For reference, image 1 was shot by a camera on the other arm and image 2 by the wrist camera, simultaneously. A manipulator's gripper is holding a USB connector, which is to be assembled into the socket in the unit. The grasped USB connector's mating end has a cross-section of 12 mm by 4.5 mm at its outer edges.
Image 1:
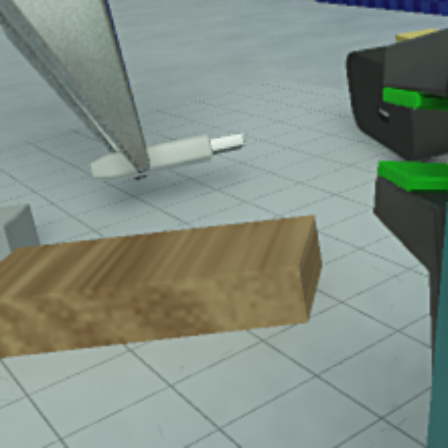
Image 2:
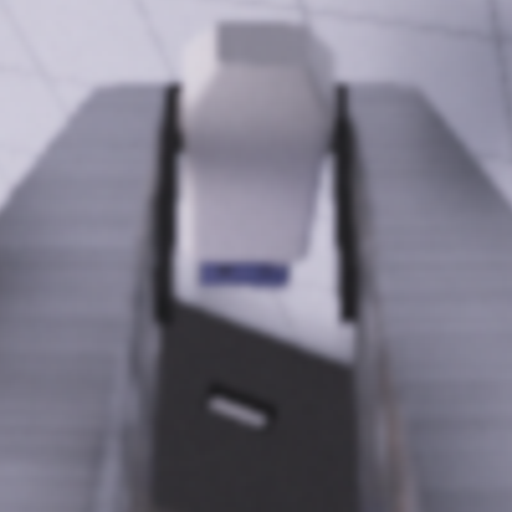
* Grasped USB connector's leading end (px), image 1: [241, 141]
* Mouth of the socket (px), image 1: [382, 115]
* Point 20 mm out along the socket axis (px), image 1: [336, 125]
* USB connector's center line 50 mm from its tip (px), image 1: [100, 170]
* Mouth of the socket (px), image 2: [239, 406]
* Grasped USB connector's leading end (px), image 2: [243, 272]
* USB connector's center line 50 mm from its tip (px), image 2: [261, 58]
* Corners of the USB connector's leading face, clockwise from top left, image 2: [198, 256], [289, 258], [289, 289], [197, 287]
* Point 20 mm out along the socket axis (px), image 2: [244, 365]
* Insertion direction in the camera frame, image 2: [-0.04, 0.53, 0.85]
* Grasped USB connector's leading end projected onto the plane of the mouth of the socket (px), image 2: [232, 413]
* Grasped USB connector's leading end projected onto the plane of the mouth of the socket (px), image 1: [382, 111]

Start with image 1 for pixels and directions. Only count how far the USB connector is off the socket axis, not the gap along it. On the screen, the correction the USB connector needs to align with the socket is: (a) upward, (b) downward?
(b) downward

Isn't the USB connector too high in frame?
Yes

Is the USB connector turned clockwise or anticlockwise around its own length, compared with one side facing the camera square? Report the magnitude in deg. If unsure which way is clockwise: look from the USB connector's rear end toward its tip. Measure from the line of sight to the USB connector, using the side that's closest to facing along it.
Hard to tell from this view: somewhere between 8.0 deg clockwise and 22.0 deg anticlockwise. I'd look again from closer, or from another side.

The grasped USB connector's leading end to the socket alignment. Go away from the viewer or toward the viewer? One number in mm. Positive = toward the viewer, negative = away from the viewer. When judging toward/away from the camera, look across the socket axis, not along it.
-1.2

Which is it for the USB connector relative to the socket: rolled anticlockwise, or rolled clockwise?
Anticlockwise
